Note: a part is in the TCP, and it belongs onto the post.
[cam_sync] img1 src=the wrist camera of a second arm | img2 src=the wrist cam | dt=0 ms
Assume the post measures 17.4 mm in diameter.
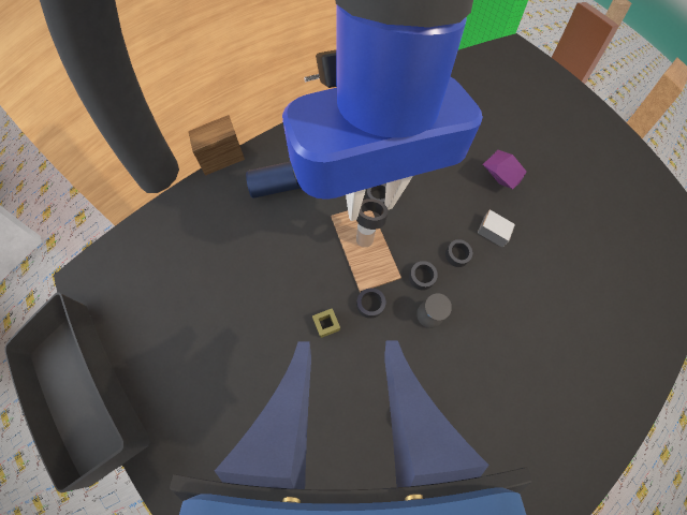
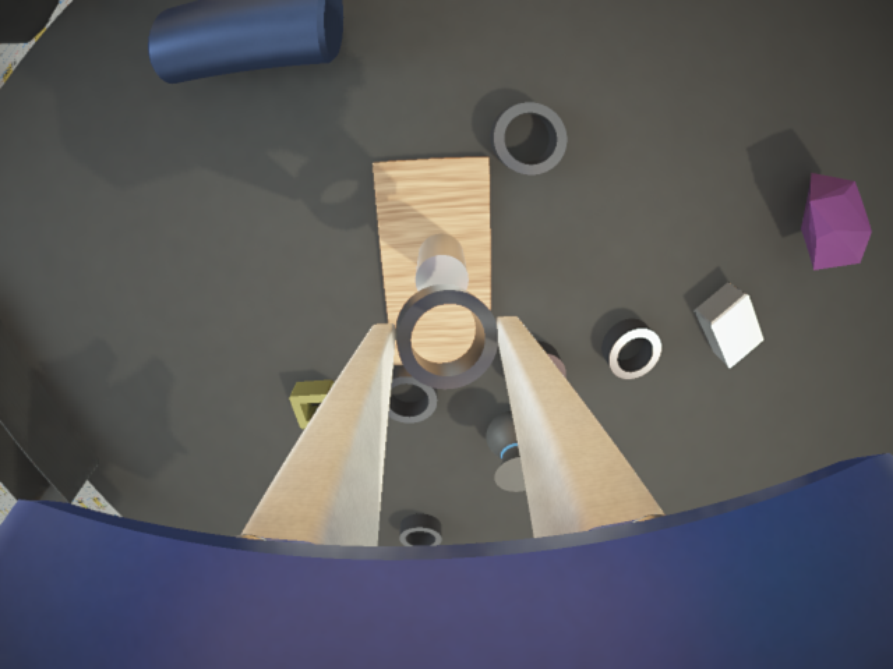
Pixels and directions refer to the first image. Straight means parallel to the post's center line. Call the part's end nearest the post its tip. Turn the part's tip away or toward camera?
away
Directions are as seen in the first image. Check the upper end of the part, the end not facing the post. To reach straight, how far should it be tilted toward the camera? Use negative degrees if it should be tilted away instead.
16°
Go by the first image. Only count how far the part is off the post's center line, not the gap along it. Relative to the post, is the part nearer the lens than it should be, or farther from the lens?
Nearer
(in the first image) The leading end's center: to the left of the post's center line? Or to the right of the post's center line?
right
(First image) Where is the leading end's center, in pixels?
[370, 218]
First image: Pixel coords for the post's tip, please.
[366, 226]
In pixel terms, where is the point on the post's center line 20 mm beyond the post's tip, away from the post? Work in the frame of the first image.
[368, 215]
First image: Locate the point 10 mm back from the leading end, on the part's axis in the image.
[372, 210]
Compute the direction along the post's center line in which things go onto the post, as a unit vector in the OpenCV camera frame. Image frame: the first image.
[-0.01, 0.39, 0.92]
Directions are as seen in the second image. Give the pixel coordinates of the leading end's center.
[442, 330]
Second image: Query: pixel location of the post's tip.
[441, 280]
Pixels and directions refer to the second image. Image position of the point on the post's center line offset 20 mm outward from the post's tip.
[442, 305]
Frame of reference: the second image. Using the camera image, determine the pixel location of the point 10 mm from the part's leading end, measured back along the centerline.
[448, 340]
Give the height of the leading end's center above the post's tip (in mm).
24
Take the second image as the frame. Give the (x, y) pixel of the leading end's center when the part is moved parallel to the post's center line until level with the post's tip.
[441, 296]
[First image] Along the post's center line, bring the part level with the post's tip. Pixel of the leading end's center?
[368, 231]
